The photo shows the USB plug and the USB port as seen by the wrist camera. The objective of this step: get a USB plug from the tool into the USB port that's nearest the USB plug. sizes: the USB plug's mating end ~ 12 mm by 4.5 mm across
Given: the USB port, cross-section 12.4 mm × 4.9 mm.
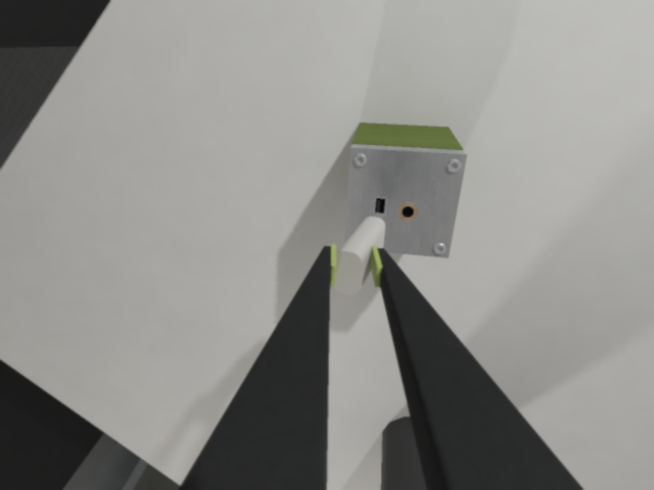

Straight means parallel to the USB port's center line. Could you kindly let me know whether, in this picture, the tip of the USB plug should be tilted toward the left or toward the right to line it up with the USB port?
The tip should be tilted toward the left.

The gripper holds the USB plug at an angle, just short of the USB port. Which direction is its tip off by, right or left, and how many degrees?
Right, 11 degrees

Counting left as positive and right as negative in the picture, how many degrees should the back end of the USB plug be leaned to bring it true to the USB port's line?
-11°

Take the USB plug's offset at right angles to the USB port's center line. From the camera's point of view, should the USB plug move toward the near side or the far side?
Toward the far side.

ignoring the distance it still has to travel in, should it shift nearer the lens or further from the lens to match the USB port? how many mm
further from the lens, 2.9 mm
